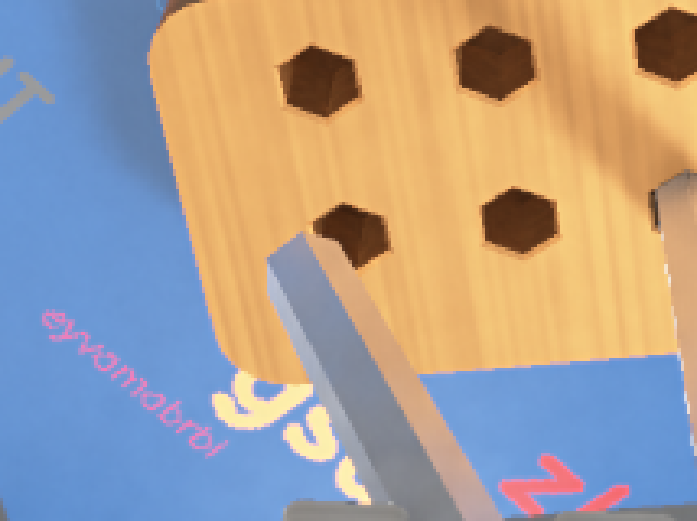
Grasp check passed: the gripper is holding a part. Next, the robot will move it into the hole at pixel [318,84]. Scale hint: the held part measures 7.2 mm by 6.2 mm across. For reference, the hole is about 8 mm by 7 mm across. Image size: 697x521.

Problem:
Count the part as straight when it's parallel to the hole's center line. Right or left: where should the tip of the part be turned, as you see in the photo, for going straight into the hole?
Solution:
right
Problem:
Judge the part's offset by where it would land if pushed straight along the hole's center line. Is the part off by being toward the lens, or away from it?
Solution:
Away from the lens, 6 mm.
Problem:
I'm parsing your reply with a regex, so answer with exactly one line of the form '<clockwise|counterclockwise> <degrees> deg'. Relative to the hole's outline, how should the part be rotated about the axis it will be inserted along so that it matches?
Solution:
counterclockwise 8.8 deg
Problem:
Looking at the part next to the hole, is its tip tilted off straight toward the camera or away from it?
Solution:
Its tip is tilted off away from the camera.
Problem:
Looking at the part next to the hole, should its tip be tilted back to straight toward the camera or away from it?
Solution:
Its tip should be tilted back toward the camera.
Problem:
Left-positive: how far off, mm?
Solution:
-2 mm
